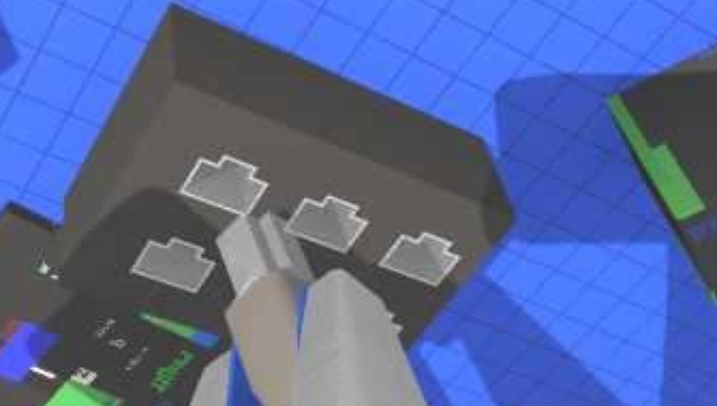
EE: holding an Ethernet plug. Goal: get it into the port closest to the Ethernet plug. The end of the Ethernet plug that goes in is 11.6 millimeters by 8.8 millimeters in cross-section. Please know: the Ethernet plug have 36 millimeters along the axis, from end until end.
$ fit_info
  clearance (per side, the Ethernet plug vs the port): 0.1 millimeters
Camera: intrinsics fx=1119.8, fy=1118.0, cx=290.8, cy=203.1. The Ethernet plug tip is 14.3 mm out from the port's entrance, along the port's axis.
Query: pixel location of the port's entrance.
[223, 188]

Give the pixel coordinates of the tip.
[254, 237]

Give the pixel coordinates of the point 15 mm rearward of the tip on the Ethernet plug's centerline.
[283, 306]

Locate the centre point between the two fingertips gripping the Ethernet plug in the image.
[291, 332]

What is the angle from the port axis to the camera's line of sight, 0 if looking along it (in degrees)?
38°

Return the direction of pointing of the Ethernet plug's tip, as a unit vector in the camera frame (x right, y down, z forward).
[-0.31, -0.67, 0.68]

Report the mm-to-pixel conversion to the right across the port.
5.9

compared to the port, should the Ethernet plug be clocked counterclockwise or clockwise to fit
counterclockwise

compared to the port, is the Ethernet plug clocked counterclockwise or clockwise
clockwise

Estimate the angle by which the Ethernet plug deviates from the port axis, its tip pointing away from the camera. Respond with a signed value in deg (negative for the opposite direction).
-7

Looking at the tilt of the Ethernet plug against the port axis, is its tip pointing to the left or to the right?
left

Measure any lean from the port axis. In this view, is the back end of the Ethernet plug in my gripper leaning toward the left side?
No
